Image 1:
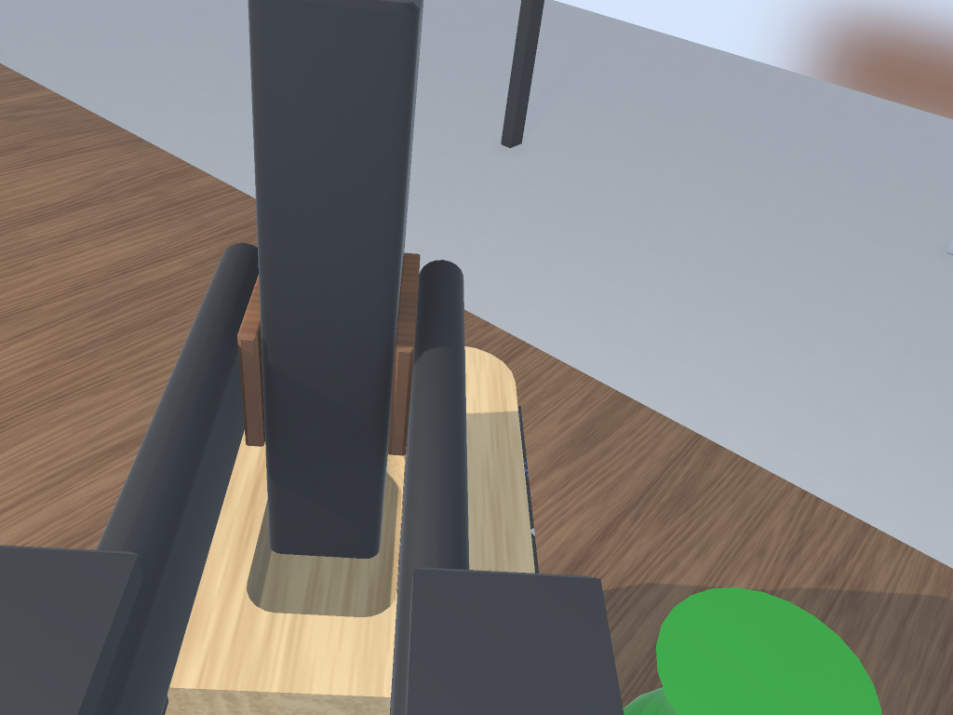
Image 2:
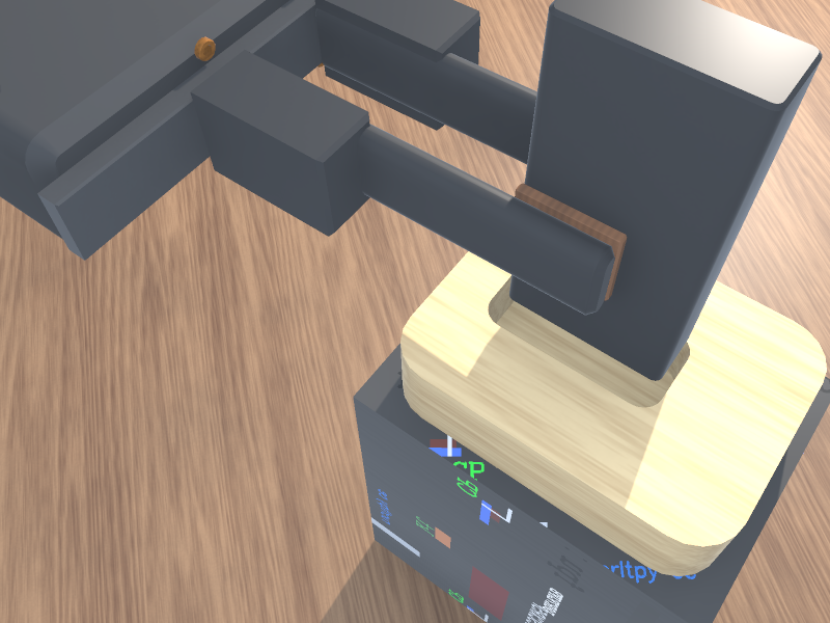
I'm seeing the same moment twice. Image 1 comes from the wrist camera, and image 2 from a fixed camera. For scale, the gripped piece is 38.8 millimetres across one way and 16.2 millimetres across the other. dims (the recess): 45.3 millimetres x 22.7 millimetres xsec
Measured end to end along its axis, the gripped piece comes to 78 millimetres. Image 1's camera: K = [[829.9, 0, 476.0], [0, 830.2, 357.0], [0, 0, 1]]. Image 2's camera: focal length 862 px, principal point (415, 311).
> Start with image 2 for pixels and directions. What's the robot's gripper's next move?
It's lined up and straight, so push it straight in.
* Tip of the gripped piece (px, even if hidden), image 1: (337, 467)
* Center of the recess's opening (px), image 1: (335, 503)
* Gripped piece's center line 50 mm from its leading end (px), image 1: (345, 190)
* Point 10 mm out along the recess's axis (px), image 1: (336, 460)
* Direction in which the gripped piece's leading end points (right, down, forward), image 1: [-0.12, 0.80, 0.58]
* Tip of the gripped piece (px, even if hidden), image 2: (597, 315)
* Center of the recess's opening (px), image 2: (587, 328)
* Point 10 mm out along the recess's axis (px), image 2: (594, 304)
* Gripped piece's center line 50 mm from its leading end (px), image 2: (643, 160)
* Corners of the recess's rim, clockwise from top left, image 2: (530, 252), (697, 344), (650, 416), (479, 313)
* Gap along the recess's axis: 7 mm
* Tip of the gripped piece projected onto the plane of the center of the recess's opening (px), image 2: (592, 332)
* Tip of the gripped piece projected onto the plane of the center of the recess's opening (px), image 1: (336, 497)
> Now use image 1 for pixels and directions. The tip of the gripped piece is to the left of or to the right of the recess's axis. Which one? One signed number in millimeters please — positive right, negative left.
0
